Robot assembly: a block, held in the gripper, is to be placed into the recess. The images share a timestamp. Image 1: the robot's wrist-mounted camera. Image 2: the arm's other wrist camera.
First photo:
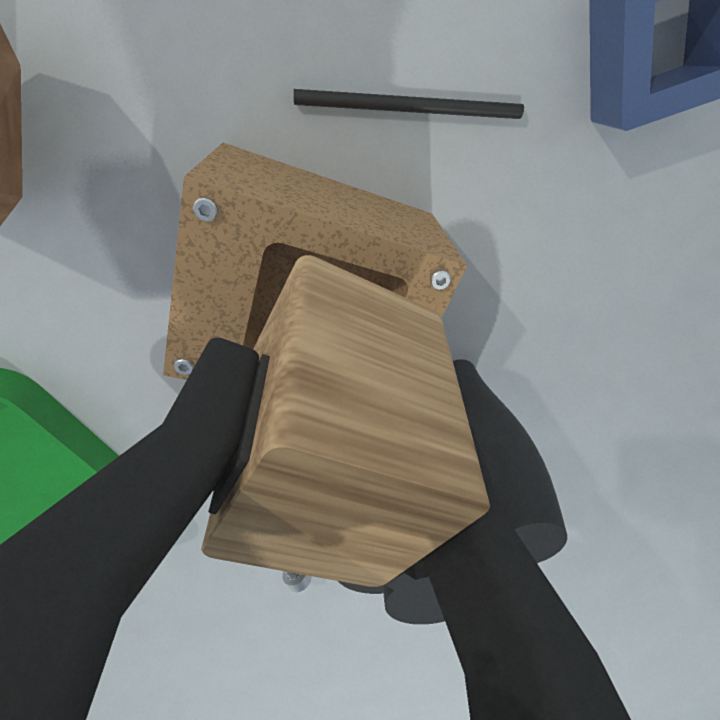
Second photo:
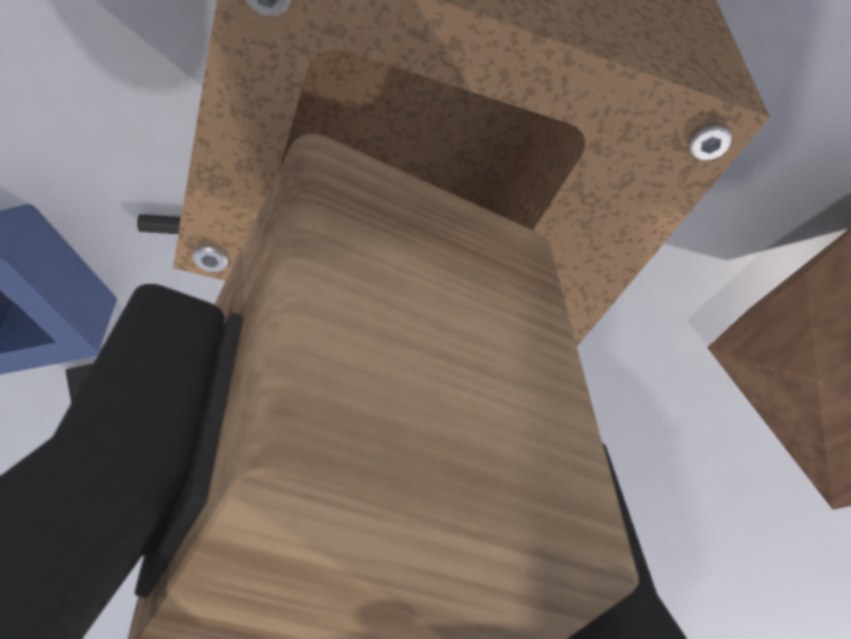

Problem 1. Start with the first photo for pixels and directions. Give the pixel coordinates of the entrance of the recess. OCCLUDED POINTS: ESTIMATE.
(321, 324)
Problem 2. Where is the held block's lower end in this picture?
(341, 341)
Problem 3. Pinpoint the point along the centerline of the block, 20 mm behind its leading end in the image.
(340, 402)
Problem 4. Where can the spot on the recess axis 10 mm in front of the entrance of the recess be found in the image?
(321, 344)
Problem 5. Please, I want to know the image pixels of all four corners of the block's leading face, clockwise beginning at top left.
(301, 249), (446, 315), (370, 407), (245, 365)
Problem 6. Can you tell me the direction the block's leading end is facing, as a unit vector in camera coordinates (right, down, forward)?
[-0.03, -0.68, 0.74]
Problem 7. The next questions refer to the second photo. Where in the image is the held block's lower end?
(372, 287)
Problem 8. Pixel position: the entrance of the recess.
(412, 197)
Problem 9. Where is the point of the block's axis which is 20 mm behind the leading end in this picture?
(370, 397)
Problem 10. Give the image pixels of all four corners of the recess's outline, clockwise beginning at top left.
(315, 40), (596, 132), (481, 309), (256, 252)
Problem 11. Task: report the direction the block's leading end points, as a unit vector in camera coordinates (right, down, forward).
[-0.03, -0.68, 0.74]
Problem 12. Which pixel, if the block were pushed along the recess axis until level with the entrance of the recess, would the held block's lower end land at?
(378, 215)
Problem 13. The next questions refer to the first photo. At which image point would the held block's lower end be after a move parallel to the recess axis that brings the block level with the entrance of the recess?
(339, 312)
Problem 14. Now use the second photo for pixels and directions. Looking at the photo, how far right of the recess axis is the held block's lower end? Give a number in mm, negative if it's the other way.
-4.9
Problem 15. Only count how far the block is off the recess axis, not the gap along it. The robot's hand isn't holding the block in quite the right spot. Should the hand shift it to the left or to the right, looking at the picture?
It should shift it to the right.
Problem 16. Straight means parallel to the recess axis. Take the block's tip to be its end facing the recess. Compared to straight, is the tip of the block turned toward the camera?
No
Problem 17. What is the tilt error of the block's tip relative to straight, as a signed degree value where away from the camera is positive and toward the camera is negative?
+8°
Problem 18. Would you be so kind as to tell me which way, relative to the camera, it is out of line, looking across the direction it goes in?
Away from the camera
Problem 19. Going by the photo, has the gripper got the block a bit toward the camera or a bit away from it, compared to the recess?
A bit away from the camera, 3.8 mm.
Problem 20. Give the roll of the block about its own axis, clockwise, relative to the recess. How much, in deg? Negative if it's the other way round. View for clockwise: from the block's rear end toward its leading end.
9
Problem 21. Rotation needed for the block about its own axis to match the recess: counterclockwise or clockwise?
Counterclockwise
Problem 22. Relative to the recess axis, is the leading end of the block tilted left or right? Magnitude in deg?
2° left
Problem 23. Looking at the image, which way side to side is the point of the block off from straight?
Left
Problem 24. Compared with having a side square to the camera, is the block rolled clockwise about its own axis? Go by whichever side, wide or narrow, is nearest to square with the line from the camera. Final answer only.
Yes
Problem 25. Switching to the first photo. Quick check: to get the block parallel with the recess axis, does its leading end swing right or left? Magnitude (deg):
3° left
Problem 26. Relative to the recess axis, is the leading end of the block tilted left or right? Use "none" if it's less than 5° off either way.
none
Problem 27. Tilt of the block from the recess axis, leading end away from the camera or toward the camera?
Toward
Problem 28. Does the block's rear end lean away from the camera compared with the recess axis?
Yes
